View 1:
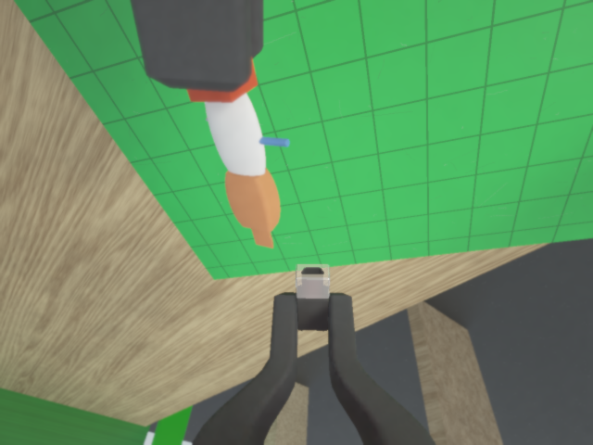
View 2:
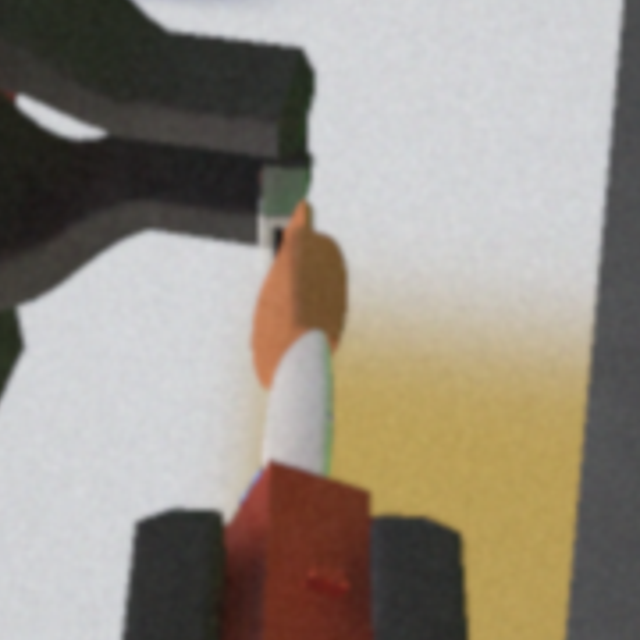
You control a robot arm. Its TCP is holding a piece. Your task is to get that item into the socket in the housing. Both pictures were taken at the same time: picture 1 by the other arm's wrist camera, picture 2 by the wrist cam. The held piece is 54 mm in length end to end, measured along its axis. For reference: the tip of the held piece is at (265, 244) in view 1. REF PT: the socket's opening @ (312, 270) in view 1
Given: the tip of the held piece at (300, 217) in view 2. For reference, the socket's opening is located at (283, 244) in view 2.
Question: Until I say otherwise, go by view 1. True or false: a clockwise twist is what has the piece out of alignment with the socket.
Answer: True

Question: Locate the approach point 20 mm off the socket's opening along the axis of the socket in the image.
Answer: (312, 207)

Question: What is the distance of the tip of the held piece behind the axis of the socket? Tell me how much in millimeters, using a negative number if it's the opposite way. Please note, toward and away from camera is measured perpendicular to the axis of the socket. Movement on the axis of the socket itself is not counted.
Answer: 3

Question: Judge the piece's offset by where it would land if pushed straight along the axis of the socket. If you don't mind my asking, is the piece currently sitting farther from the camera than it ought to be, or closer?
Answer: farther

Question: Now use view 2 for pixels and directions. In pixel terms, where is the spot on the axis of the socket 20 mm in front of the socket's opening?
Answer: (277, 389)

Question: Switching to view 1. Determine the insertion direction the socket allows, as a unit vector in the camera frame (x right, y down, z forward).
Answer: [0.04, 0.77, 0.64]

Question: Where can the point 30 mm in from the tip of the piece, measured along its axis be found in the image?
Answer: (234, 128)

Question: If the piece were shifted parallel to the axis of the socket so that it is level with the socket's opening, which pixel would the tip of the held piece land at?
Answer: (268, 265)

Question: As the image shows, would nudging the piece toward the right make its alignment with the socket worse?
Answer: No

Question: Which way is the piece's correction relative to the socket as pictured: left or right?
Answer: Right

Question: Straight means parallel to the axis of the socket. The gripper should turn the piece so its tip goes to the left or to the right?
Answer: So the tip goes to the left.

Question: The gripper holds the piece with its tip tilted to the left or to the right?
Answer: The tip is tilted to the right.

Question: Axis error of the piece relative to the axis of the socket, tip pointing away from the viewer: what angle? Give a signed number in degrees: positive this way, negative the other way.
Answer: -1.1

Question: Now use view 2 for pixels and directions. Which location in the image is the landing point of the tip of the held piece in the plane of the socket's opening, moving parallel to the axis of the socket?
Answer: (301, 167)

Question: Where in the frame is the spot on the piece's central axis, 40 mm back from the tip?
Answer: (296, 545)

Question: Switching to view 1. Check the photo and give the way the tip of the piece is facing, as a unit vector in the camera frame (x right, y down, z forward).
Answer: [0.14, 0.77, 0.63]
